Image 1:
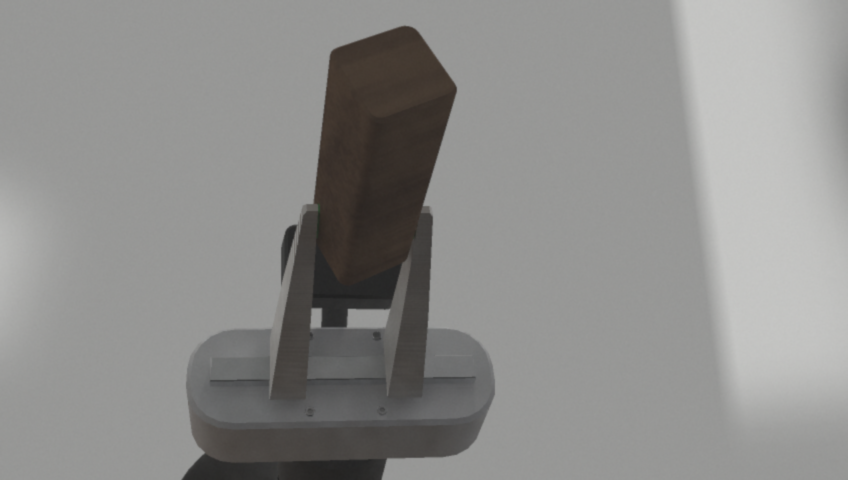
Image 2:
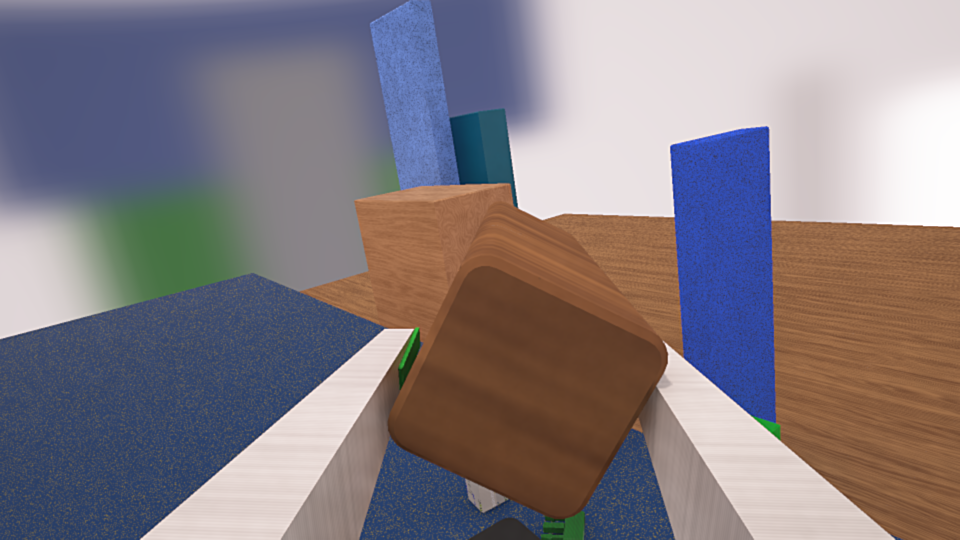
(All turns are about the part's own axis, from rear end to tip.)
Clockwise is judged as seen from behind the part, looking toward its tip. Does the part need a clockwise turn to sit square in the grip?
no
